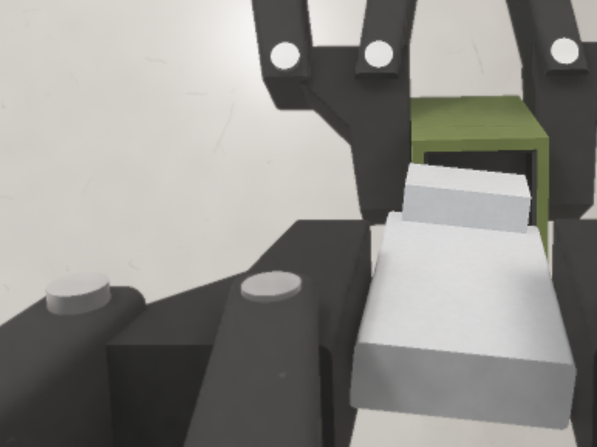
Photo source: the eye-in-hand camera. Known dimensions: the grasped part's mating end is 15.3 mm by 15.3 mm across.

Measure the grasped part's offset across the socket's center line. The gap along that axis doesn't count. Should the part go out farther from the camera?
Yes

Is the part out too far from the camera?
No
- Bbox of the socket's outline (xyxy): [428, 153, 533, 256]

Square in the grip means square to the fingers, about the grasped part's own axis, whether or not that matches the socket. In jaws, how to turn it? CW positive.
-6°

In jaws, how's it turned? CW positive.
+6°

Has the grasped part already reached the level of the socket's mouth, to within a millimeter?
No

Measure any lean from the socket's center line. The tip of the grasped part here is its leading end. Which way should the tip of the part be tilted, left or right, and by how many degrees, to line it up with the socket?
Left, 4 degrees
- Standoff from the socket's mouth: 1.20 cm
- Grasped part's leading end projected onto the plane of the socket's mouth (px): (455, 195)

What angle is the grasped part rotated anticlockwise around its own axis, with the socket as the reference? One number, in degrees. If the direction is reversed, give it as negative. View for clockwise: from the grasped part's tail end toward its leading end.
-6

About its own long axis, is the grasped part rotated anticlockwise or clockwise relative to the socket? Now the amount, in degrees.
Clockwise, 6°
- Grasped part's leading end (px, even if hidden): (461, 222)
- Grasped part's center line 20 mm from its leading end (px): (461, 284)
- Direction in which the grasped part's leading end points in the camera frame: [0.02, -0.16, 0.99]
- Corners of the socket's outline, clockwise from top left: (428, 156), (533, 153), (532, 253), (429, 256)
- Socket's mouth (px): (480, 205)
